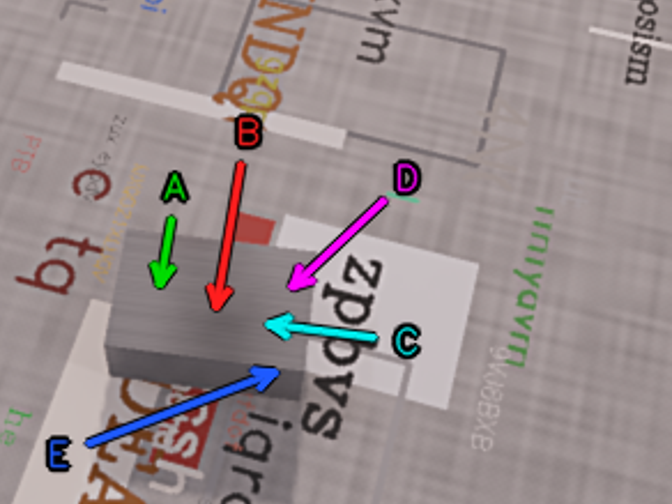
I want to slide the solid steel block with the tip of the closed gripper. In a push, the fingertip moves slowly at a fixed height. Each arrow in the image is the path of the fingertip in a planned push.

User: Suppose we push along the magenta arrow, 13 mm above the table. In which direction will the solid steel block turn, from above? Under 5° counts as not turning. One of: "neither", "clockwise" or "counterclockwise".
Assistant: clockwise
